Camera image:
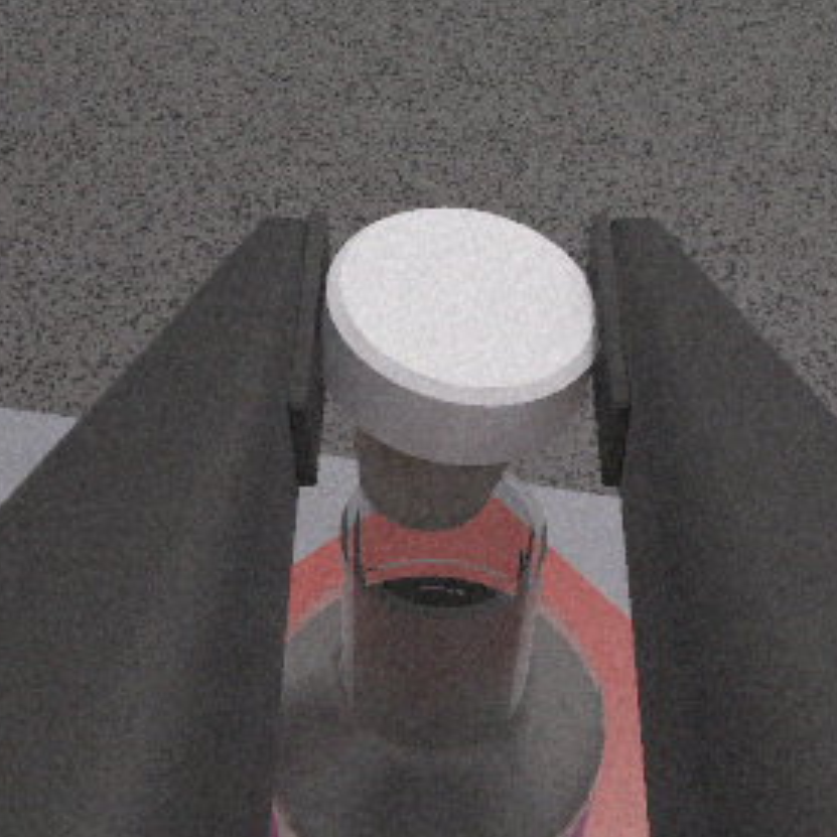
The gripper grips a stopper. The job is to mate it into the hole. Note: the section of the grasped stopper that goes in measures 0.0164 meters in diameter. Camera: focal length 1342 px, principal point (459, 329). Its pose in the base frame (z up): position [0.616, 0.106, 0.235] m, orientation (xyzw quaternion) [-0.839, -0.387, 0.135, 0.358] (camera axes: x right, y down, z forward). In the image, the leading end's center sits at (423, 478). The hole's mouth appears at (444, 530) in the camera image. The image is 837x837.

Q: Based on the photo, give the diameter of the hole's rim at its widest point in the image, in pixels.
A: 180 px
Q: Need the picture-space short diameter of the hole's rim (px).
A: 146 px
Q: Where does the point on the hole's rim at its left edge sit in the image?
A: (353, 525)
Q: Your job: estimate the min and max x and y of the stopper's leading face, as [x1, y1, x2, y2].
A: [358, 428, 488, 532]
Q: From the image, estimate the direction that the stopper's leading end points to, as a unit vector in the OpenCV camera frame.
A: [-0.17, 0.70, 0.69]
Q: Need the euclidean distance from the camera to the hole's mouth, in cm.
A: 12.9 cm
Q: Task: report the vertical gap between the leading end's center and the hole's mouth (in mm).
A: 4.6 mm
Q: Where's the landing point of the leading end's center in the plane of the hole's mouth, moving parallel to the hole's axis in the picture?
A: (422, 508)
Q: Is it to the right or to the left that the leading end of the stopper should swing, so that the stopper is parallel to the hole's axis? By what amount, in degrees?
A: right, 7°
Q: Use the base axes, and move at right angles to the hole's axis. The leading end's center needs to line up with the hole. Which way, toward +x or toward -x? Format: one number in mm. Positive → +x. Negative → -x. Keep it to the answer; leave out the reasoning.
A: 3.3
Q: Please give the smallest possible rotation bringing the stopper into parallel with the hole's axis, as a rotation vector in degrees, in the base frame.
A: [5, -4, 0]
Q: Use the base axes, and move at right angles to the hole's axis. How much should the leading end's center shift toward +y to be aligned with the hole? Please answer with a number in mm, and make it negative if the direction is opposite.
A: -0.1
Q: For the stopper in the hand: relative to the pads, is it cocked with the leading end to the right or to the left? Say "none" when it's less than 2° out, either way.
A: left
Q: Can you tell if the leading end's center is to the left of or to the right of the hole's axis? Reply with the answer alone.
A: left
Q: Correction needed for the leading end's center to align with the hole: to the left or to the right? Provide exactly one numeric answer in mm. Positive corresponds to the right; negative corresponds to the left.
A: 2.2
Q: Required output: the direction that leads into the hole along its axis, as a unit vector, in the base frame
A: [0.00, 0.00, -1.00]
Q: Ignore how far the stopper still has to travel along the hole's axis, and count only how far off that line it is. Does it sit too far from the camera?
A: Yes.
